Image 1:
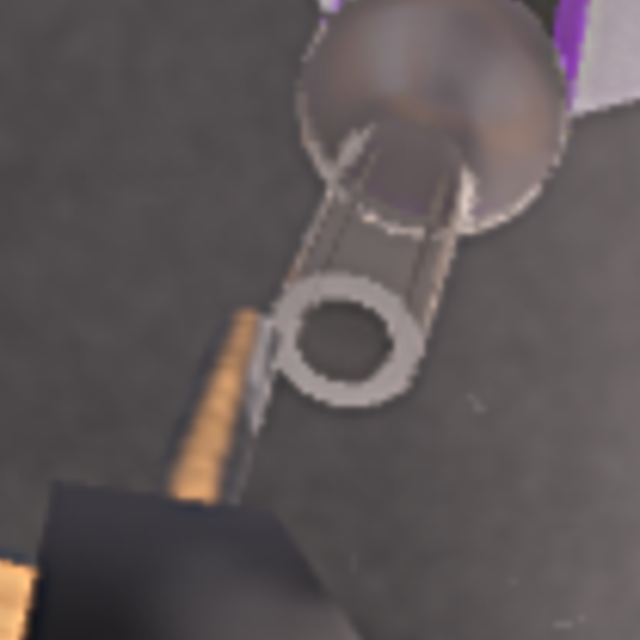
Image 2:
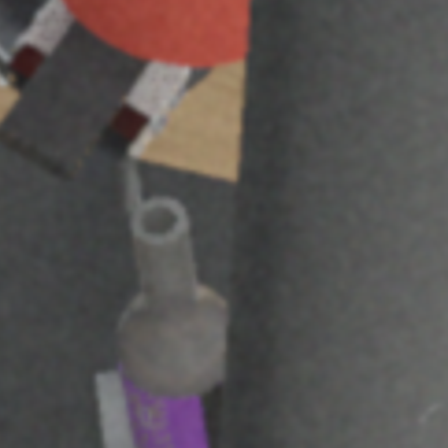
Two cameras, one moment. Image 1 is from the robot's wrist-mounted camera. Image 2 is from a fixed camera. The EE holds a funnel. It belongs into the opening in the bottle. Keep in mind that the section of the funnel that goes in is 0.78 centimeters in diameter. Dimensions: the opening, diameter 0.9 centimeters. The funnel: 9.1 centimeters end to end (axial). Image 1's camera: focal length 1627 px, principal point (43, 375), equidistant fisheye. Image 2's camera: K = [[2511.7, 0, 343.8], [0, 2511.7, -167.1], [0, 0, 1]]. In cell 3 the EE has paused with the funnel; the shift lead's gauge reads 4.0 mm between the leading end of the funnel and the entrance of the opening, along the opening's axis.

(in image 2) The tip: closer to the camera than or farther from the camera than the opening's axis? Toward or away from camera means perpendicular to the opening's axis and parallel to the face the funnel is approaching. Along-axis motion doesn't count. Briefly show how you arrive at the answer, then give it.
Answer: Image 2: tip at (127, 201), opening at (158, 220)
Image 1: tip at (246, 339), opening at (343, 341)
Let g be the gap along the axis, d the offset away from image 2's camera, and s the offset to the right in image 2
s ≈ -6.8 mm
In image 2 it looks 5.8 mm out along the axis: 0.59 g + 0.81 d + 0.01 s = 5.8
In image 1 it looks 3.0 mm out along the axis: 0.56 g - 0.64 d - 0.52 s = 3.0
Solving: g = 4.0 mm, d = 4.3 mm
Answer: farther
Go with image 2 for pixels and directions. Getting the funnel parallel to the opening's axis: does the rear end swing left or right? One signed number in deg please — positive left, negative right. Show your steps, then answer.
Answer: Tip at (127, 201)
10 mm back along its center line: (125, 179)
If it were straight, that would be at (123, 177)
The difference has a component of 1.5 px right
At about 4.15 px/mm, that's 1.5 / 4.15 = 0.4 mm
Its rear end leans asin(0.4 / 10) = 2° that way, so its tip points left
Answer: 2
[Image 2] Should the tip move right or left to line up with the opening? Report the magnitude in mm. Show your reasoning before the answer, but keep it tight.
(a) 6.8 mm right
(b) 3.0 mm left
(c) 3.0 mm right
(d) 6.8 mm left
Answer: Tip at (127, 201), opening at (158, 220)
Gap along the axis ≈ 4.0 mm
Pushed straight in, it lands at (129, 211)
Its miss has a component of 27.9 px left
Scale that way ≈ 4.09 px/mm
Offset = 27.9 / 4.09 = 6.8 mm
Answer: a
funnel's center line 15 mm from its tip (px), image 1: (211, 447)
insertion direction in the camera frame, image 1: [0.35, -0.53, 0.77]
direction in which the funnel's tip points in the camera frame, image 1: [0.28, -0.59, 0.75]
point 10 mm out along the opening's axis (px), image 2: (155, 196)
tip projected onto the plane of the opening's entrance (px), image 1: (257, 316)
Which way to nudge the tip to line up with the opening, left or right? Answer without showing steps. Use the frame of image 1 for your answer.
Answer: right
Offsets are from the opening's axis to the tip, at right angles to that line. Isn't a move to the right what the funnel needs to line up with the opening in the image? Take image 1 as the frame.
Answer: Yes
